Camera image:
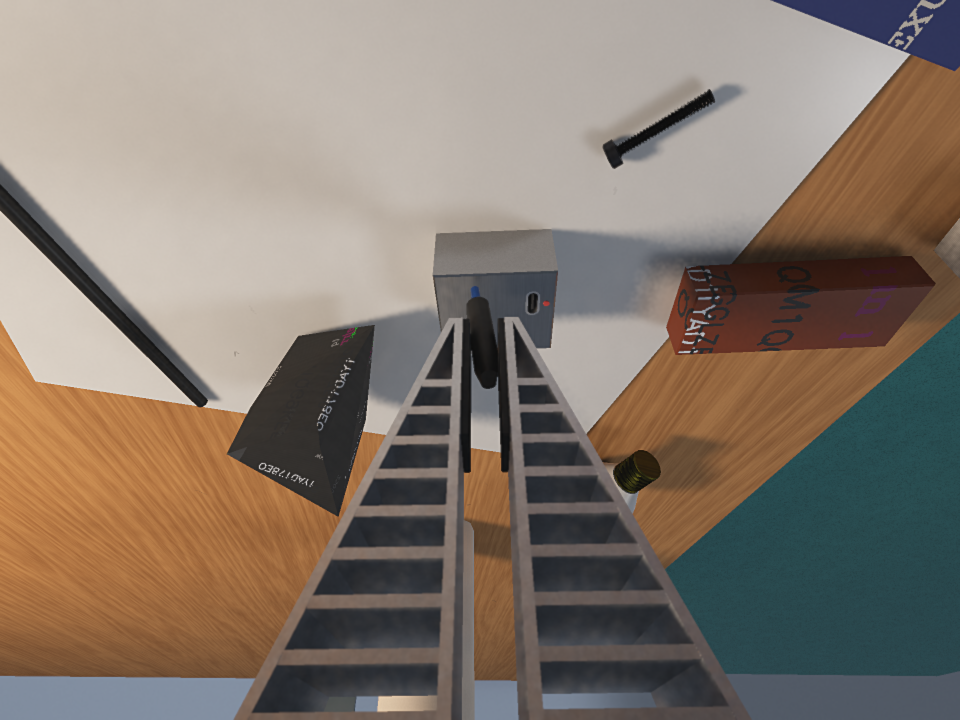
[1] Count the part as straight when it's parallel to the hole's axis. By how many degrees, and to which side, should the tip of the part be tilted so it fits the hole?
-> 6° to the right

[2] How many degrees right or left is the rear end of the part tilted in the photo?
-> 6° right.

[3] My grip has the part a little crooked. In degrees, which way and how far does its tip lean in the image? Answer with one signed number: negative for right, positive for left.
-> 6°

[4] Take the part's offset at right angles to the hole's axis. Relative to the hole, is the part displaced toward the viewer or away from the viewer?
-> Toward the viewer

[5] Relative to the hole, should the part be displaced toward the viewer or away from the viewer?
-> Away from the viewer

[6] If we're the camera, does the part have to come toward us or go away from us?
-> away from us

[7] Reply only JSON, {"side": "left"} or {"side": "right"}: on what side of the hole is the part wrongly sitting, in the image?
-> {"side": "left"}
